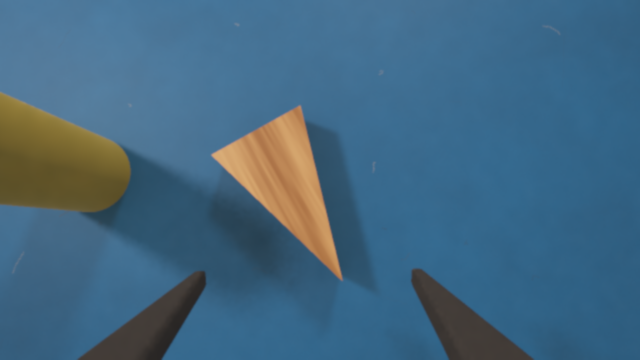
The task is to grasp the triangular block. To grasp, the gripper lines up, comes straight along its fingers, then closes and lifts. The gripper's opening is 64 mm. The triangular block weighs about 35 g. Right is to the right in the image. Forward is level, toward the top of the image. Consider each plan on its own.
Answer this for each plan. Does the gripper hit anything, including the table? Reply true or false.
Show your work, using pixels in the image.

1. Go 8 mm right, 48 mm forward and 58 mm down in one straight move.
Path of the gripper's tip: (308, 277) to (328, 161)
Height above the table: 94 mm to 36 mm
Nothing is in the way.
Answer: false

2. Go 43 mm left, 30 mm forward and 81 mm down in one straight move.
Path of the gripper's tip: (308, 277) to (232, 202)
Height above the table: 94 mm to 13 mm
After 82 mm, a finger hits the triangular block at (305, 213).
Answer: true

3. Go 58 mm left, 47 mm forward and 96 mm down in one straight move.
Path of the gripper's tip: (308, 277) to (215, 175)
Height above the table: 94 mm to -2 mm
After 87 mm, a finger hits the triangular block at (296, 197).
Answer: true
